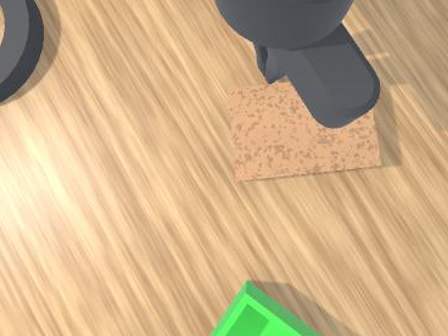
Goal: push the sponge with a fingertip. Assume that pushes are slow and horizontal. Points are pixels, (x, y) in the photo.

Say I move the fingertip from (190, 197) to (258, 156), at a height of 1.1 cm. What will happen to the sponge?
It slides along with almost no turn.
